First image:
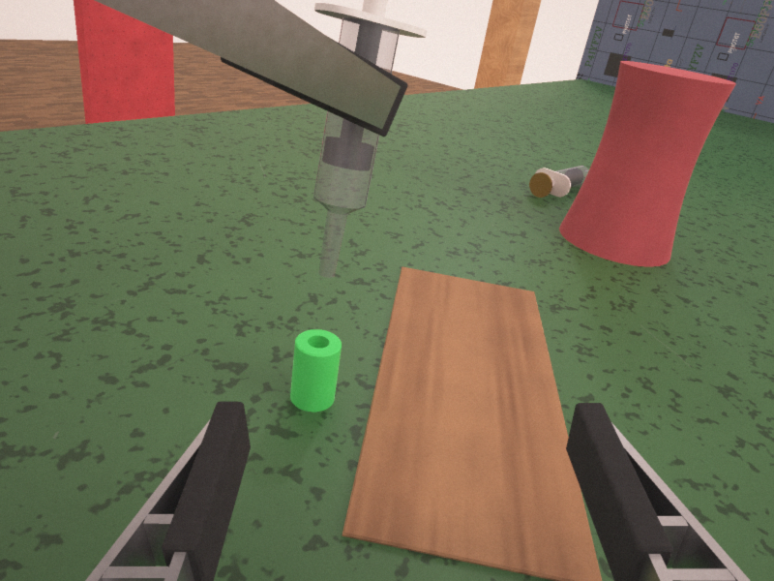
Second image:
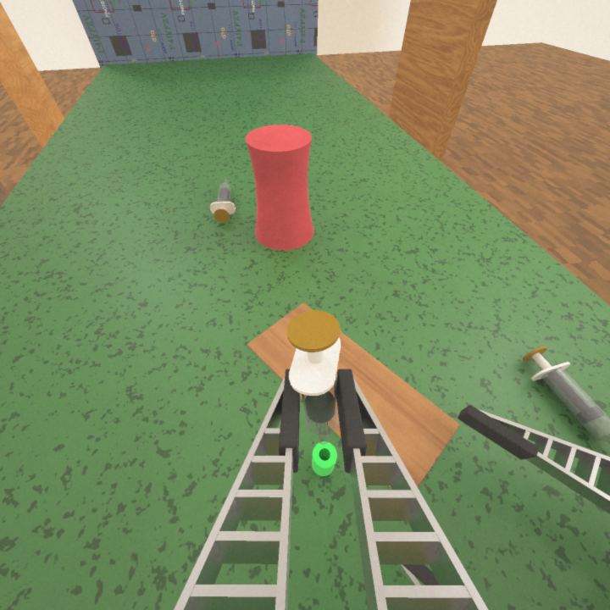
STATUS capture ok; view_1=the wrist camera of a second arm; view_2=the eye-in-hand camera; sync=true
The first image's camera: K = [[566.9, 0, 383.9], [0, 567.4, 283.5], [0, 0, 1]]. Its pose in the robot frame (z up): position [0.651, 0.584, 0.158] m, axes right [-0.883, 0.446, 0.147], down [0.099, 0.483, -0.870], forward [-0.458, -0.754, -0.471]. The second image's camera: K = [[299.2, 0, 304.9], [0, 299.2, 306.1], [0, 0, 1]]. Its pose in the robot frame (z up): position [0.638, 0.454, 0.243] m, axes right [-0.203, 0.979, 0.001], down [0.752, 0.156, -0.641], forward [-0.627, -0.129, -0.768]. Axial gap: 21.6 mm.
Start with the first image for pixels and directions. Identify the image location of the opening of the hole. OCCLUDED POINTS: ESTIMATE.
(318, 341)
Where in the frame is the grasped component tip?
(326, 274)
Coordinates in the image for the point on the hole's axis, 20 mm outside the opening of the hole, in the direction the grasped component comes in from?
(325, 283)
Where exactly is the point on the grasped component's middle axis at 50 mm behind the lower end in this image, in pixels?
(359, 91)
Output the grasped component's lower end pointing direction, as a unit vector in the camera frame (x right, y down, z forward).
[-0.20, 0.92, 0.33]
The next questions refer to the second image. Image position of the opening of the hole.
(324, 454)
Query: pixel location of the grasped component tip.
(323, 440)
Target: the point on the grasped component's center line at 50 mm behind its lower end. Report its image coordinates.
(318, 385)
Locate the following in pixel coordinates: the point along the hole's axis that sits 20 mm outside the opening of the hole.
(326, 444)
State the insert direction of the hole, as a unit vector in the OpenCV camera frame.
[0.00, 0.64, 0.77]
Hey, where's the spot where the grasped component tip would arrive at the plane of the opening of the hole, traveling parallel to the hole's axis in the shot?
(321, 451)
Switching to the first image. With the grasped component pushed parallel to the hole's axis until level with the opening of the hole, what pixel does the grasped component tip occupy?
(319, 337)
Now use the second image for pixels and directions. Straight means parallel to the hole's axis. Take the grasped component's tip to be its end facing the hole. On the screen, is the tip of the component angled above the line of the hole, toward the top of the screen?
No
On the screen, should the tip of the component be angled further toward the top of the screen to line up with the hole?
Yes
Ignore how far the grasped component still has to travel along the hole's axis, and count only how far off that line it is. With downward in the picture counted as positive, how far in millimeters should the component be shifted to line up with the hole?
+1.3 mm
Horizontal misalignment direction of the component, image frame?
left
